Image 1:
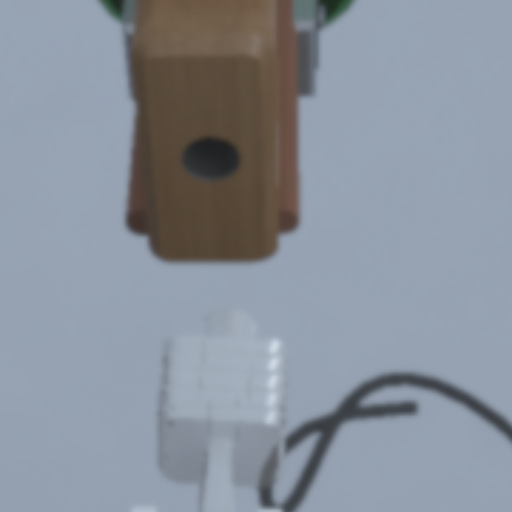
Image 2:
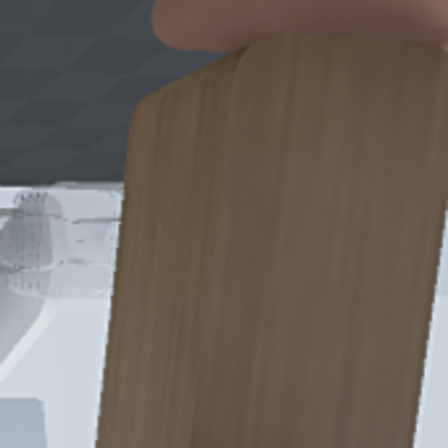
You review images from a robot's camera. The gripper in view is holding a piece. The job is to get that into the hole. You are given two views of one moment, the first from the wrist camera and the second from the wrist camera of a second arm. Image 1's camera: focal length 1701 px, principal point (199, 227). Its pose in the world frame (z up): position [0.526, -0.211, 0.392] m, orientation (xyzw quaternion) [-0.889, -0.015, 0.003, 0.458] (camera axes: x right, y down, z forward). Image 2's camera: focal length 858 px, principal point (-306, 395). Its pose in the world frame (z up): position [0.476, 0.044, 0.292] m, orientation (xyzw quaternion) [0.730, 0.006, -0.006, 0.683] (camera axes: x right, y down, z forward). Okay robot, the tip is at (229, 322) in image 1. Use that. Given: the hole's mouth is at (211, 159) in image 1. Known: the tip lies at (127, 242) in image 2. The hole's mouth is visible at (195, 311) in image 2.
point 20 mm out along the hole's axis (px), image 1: (206, 277)
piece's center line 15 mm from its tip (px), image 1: (221, 429)
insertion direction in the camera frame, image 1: [0.03, -0.70, 0.72]
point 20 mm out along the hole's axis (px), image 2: (97, 313)
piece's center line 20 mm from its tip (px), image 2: (51, 241)
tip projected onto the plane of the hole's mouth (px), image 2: (229, 223)
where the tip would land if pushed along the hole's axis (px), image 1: (232, 209)
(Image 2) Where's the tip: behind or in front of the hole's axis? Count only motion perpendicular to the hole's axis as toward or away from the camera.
behind
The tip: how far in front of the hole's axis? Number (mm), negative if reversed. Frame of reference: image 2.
-4
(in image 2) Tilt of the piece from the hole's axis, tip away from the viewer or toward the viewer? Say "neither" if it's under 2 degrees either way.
neither
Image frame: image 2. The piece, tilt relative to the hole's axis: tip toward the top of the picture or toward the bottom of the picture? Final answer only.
down
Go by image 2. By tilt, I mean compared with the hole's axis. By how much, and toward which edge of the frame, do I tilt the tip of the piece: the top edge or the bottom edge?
6° toward the top edge
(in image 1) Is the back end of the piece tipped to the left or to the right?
left
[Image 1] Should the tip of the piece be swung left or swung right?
It should be swung left.
